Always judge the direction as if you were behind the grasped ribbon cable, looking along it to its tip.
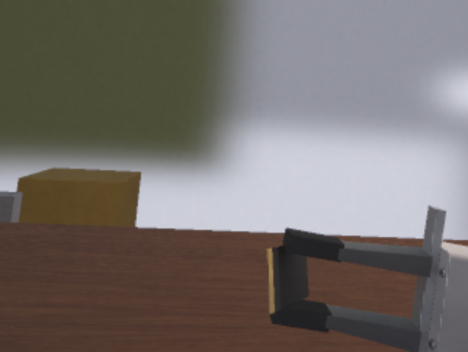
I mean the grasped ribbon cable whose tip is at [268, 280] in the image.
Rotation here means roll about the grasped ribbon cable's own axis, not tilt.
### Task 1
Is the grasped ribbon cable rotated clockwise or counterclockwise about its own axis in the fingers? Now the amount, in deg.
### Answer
17° clockwise
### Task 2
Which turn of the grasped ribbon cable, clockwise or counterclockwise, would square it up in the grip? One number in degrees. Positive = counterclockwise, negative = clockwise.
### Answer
17
